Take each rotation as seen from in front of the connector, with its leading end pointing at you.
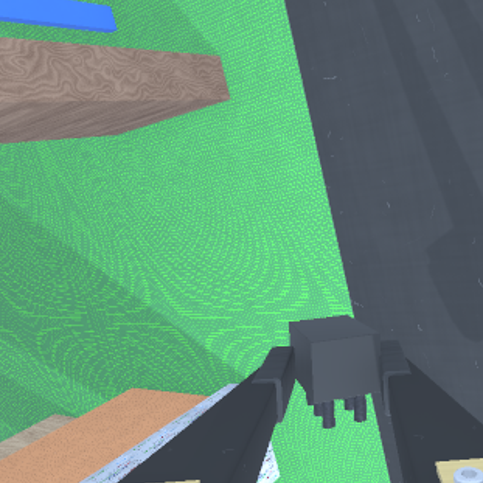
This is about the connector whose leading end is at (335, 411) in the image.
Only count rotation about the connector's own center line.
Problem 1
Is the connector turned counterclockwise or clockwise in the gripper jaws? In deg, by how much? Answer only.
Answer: 18 degrees clockwise
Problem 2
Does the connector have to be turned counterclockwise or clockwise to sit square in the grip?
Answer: counterclockwise
